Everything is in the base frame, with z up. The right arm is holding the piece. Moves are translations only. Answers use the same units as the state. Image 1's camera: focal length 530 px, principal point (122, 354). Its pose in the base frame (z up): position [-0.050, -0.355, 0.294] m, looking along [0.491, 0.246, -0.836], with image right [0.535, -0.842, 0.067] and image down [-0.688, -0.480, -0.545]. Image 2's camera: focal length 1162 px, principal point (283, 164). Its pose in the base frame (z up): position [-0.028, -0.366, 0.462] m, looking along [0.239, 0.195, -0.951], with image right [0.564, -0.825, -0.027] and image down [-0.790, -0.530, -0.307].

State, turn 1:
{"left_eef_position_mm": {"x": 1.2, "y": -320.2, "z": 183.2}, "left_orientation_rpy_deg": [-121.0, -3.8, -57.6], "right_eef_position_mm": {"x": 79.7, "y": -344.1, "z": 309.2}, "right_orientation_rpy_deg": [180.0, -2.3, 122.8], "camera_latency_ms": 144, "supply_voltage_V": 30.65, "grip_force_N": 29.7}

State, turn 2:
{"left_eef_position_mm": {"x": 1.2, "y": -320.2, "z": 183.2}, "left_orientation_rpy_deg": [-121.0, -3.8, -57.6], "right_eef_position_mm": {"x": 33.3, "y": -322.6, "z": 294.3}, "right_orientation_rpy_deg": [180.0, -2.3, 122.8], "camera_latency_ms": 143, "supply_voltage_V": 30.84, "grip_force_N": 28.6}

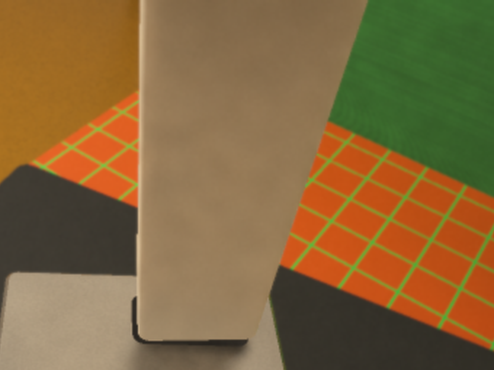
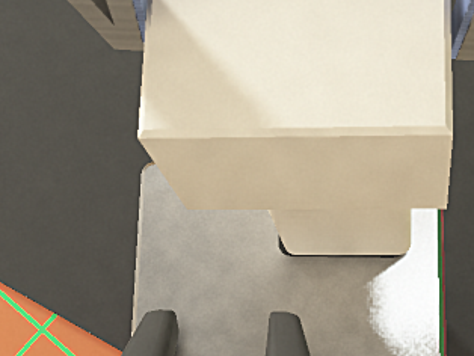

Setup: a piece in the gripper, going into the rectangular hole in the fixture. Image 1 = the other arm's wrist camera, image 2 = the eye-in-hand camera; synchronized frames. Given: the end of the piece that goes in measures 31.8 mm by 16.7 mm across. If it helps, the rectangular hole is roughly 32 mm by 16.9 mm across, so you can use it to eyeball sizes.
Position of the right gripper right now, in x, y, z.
{"x": 33.3, "y": -322.6, "z": 294.3}
